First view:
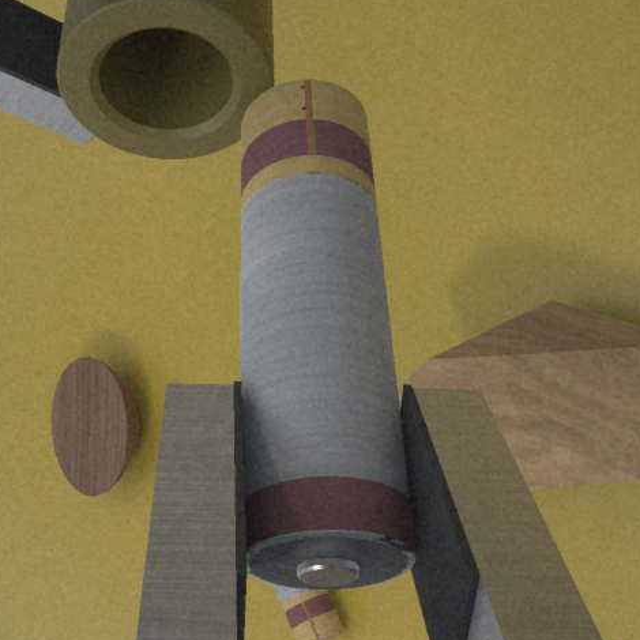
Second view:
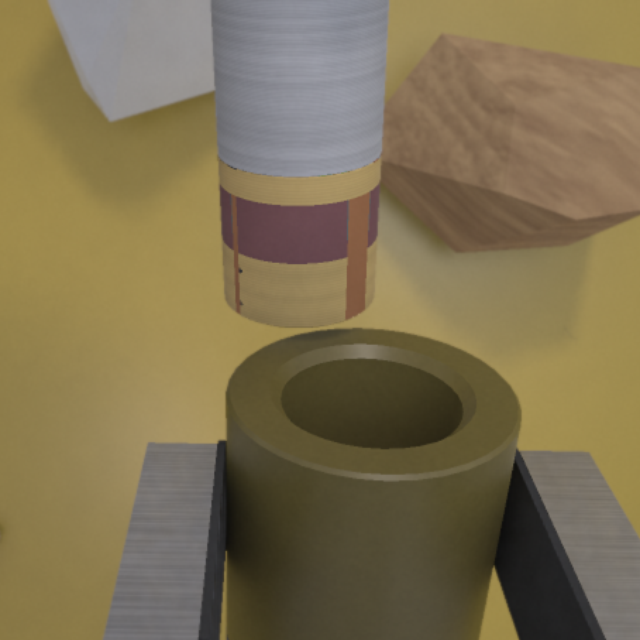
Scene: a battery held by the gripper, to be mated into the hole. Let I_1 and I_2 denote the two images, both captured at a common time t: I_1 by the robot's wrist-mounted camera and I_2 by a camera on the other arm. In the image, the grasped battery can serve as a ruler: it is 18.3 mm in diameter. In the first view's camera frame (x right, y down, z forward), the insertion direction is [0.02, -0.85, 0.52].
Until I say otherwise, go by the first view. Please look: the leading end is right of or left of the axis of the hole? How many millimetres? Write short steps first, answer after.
Leading end at (303, 127), hole at (165, 88)
Gap along the axis ≈ 2.2 mm
Pushed straight in, it lands at (303, 115)
Its miss has a component of 137.8 px right
Scale that way ≈ 6.92 px/mm
Offset = 137.8 / 6.92 = 19.9 mm
Answer: right, 19.9 mm
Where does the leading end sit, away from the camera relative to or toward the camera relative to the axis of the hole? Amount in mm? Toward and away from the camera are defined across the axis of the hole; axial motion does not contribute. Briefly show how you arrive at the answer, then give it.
The first view: leading end at (303, 127), hole at (165, 88)
The second view: leading end at (299, 295), hole at (372, 391)
Let g be the gap along the axis, d the offset away from the first view's camera, and s the offset to the right in the first view
s ≈ 19.9 mm
In the first view it looks 3.8 mm out along the axis: 0.69 g + 0.72 d - 0.08 s = 3.8
In the second view it looks -9.9 mm across the axis (right is positive): 0.72 d - 0.69 s = -9.9
Solving: g = 2.3 mm, d = 5.3 mm
Answer: away, 5.3 mm
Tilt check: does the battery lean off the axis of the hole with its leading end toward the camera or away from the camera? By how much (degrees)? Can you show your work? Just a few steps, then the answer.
Leading end at (303, 127)
50 mm back along its center line: (320, 435)
If it were straight, that would be at (318, 445)
The difference has a component of 8.9 px toward the camera
At about 3.6 px/mm, that's 8.9 / 3.6 = 2.5 mm
Its rear end leans asin(2.5 / 50) = 3° that way, so its leading end points away from the camera
Answer: away, 3°
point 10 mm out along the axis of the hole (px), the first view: (162, 140)
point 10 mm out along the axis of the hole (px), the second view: (380, 304)
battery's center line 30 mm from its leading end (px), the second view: (299, 35)
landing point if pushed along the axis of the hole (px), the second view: (298, 311)
